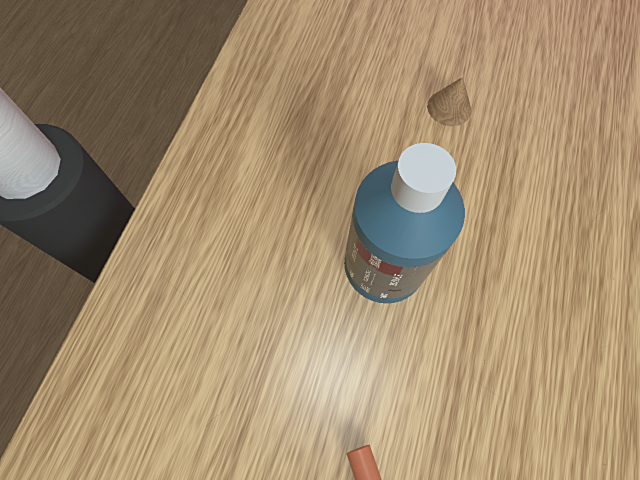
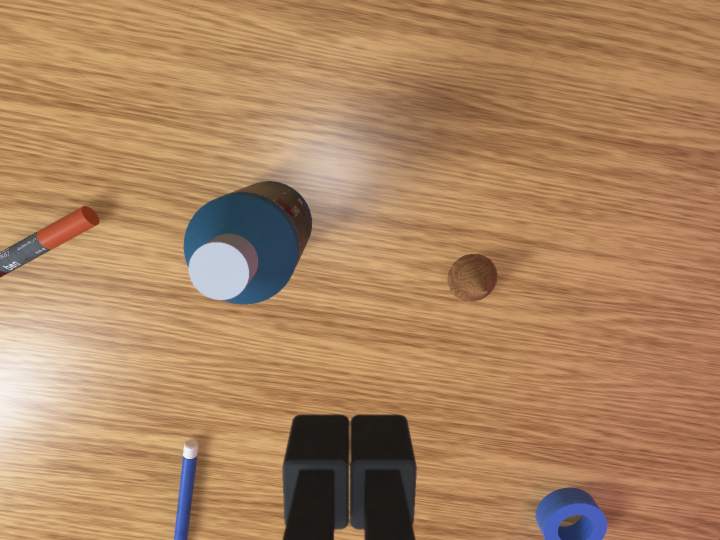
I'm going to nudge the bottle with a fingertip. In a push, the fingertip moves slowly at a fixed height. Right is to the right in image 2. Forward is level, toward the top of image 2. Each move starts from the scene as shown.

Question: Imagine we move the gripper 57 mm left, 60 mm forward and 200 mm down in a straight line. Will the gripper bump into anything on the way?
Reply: No

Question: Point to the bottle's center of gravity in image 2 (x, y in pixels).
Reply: (255, 237)

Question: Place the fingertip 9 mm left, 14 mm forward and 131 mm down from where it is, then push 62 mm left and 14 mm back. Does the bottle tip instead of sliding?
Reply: Yes
